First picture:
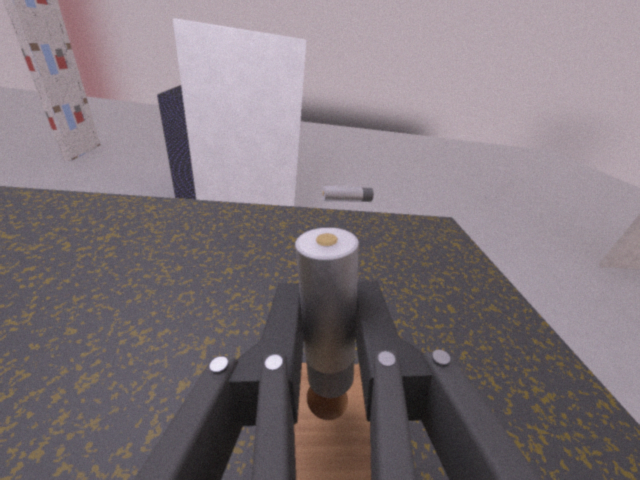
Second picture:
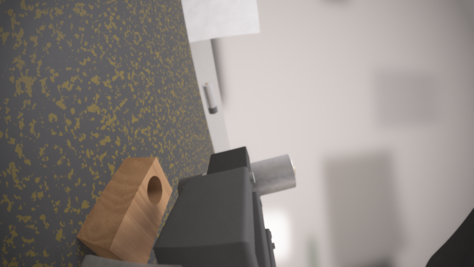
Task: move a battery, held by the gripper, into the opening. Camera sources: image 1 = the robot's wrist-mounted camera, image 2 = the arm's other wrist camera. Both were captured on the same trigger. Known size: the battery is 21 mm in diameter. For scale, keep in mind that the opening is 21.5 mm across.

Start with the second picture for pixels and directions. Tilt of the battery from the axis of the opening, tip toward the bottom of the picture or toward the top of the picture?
Down
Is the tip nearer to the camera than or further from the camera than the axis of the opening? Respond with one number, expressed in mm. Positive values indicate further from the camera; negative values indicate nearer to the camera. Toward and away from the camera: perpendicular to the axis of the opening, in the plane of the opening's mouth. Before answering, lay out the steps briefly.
The second picture: tip at (185, 193), opening at (155, 190)
The first picture: tip at (330, 375), opening at (327, 397)
Let g be the gap along the axis, d the offset away from the second picture's camera, and s the offset downward in the second picture
s ≈ 1.4 mm
In the second picture it looks 19.8 mm out along the axis: 0.85 g + 0.53 d = 19.8
In the first picture it looks -0.8 mm across the axis (right is positive): 0.54 d + 0.84 s = -0.8
Solving: g = 25.6 mm, d = -3.7 mm
Answer: -3.7
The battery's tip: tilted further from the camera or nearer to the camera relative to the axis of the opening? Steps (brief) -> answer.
If it were straight, the battery would be seen about 67° from end-on
It's seen about 64° from end-on
Its tail end leans 67 - 64 = 3° nearer to the camera, so its tip points further from the camera
Answer: Further
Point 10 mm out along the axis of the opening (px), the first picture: (329, 387)
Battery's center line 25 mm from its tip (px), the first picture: (329, 336)
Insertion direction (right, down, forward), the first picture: [-0.13, 0.82, 0.55]
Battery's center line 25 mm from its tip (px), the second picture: (220, 186)
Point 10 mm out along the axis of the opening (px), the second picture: (167, 190)
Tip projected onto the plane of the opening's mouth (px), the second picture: (152, 192)
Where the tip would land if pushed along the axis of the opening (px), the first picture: (323, 404)
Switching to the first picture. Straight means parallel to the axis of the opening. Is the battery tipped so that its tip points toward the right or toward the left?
Its tip points toward the right.
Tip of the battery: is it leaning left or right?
Right.
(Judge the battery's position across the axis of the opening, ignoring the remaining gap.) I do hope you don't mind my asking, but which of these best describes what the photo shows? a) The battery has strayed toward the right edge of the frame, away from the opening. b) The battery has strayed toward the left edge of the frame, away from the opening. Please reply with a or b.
b
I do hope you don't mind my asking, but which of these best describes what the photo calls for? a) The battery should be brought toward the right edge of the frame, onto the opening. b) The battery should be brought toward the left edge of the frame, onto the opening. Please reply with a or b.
a
